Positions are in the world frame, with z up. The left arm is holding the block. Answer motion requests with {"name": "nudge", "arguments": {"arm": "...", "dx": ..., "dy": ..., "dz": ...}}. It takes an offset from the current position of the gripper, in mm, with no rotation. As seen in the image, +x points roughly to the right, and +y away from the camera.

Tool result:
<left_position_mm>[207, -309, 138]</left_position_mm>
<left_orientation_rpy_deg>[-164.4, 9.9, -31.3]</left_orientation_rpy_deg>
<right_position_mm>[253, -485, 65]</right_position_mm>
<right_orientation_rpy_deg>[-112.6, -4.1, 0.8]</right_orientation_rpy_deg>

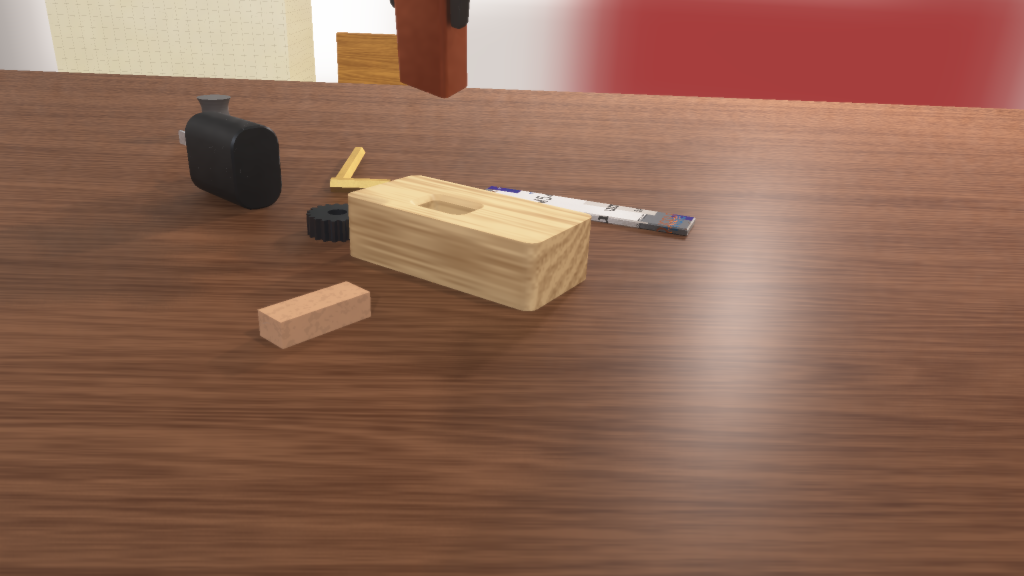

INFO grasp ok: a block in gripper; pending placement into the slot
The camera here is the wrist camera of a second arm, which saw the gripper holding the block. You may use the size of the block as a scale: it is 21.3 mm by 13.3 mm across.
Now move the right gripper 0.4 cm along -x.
{"name": "nudge", "arguments": {"arm": "right", "dx": -4, "dy": 0, "dz": 0}}
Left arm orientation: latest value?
[-164.4, 9.9, -31.3]
